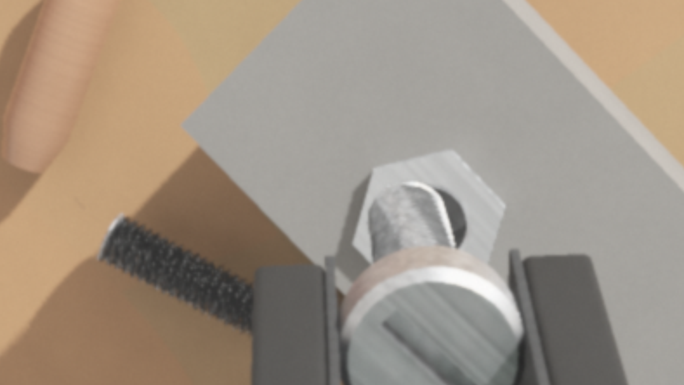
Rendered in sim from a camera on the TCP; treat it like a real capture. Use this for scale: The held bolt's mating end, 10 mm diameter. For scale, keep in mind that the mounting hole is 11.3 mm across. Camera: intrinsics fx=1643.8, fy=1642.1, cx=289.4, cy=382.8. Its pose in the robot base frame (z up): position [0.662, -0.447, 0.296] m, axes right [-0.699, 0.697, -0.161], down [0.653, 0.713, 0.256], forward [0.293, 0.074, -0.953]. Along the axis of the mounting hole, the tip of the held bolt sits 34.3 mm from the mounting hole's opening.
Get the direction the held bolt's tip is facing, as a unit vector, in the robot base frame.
[0.00, -0.22, -0.98]

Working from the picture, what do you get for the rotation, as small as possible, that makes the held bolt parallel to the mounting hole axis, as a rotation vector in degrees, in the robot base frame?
[12, 0, 0]

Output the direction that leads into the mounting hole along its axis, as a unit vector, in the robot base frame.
[0.00, 0.00, -1.00]

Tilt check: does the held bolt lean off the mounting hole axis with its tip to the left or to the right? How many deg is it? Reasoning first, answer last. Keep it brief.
Tip at [406, 217]
30 mm back along its center line: [422, 304]
If it were straight, that would be at [380, 261]
The difference has a component of 41.8 px to the right
At about 9.22 px/mm, that's 41.8 / 9.22 = 4.5 mm
Its tail end leans asin(4.5 / 30) = 9° that way, so its tip points to the left
Final answer: left, 9°

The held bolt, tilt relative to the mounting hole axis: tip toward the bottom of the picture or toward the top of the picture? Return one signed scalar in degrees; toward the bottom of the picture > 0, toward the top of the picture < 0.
-9

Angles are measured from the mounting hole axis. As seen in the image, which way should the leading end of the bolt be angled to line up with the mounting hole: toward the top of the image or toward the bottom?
bottom

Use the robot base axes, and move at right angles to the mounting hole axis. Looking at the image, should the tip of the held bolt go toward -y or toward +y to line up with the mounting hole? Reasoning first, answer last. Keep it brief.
Move to the right ≈ 0.1 mm, along [-0.71, 0.71, 0.00]
Move toward the bottom of the picture ≈ 6.8 mm, along [0.71, 0.71, 0.00]
y: 0.1 × 0.71 + 6.8 × 0.71 = 4.9 mm
Final answer: +y

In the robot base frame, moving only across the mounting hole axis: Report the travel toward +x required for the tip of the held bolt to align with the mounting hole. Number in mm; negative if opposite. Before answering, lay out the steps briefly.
Move to the right ≈ 0.1 mm, along [-0.71, 0.71, 0.00]
Move toward the bottom of the picture ≈ 6.8 mm, along [0.71, 0.71, 0.00]
x: 0.1 × -0.71 + 6.8 × 0.71 = 4.8 mm
Final answer: 4.8

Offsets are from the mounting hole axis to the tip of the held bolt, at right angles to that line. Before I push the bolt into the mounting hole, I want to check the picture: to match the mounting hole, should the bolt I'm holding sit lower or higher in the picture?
lower

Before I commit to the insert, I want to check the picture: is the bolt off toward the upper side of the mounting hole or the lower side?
It's off toward the upper side in the picture.

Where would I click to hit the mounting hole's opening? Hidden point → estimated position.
[428, 226]

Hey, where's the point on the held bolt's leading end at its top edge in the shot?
[407, 180]

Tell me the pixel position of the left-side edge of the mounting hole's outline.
[389, 225]

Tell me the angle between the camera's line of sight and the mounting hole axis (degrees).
10°

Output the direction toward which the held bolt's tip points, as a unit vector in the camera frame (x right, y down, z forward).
[0.01, -0.41, 0.91]

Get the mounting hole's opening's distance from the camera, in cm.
24.2 cm

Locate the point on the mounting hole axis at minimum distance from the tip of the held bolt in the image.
[406, 271]

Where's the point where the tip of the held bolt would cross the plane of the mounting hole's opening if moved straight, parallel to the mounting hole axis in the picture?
[428, 179]
